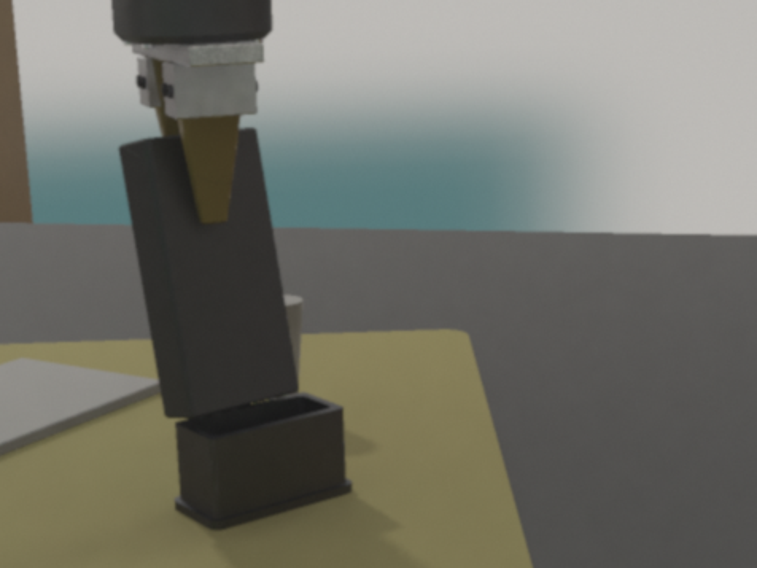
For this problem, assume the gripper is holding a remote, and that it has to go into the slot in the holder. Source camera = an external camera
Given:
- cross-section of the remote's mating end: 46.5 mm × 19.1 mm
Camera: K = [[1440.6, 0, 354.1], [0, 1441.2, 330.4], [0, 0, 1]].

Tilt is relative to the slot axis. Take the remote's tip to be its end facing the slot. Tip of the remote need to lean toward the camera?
No
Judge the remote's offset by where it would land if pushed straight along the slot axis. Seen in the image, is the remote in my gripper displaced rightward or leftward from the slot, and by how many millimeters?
Leftward, 8.8 mm
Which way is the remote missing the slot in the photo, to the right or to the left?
It's missing it to the left.
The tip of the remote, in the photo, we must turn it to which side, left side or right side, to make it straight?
left
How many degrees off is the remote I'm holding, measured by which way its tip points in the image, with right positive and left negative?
6°
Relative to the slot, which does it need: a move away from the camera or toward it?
toward
